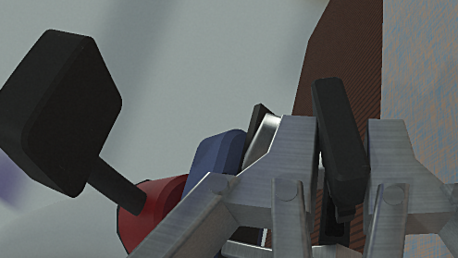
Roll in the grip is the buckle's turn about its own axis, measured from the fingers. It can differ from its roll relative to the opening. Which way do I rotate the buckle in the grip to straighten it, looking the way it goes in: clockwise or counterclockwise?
clockwise

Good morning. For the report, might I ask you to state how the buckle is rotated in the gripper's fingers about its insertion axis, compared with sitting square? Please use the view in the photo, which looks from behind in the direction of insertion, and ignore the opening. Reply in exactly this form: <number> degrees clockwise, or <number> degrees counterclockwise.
15 degrees counterclockwise

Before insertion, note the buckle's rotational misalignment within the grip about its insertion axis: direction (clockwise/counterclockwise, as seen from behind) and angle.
Counterclockwise, 15°

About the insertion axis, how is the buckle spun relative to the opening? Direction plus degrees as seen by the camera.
CCW 17°

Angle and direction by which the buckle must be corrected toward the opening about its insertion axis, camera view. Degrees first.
17° clockwise
